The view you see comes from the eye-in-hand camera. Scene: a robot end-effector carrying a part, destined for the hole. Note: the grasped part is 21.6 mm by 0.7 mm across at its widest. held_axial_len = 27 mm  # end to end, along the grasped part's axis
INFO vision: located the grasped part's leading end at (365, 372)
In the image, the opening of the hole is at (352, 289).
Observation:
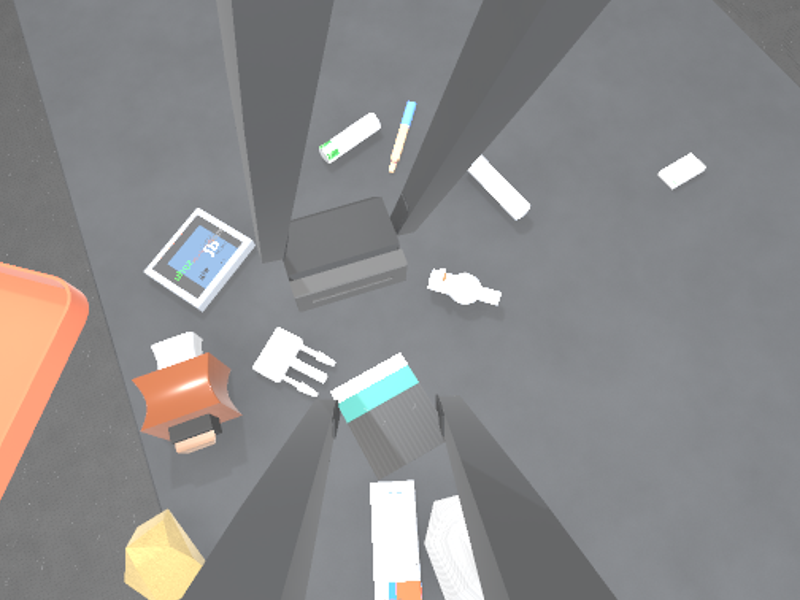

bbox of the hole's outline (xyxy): [312, 276, 391, 302]
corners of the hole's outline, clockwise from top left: (312, 300), (391, 276), (391, 278), (313, 302)
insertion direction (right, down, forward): [-0.31, -0.89, 0.34]

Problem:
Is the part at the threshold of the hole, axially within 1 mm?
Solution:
no
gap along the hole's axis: 21 mm
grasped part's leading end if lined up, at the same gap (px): (376, 359)
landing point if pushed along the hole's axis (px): (343, 304)
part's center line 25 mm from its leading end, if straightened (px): (395, 462)

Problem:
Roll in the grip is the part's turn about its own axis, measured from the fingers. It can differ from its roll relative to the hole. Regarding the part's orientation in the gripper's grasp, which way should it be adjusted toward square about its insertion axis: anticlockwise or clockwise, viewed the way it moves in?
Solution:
Clockwise

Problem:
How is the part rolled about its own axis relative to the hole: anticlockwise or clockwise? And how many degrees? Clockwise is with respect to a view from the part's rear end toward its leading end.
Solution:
anticlockwise, 4 degrees

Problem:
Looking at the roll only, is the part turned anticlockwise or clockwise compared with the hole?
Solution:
anticlockwise

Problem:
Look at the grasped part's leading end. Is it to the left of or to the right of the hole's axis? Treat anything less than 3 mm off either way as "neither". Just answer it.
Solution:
left

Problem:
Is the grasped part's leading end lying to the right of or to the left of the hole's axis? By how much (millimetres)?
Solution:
left, 4 mm

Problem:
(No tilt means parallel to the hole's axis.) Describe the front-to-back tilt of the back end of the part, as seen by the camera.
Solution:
Leaning toward the camera

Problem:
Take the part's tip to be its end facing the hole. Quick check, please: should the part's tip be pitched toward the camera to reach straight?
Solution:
Yes

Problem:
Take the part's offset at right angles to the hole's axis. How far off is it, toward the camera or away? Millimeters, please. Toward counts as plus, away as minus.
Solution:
-8 mm
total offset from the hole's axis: 9 mm
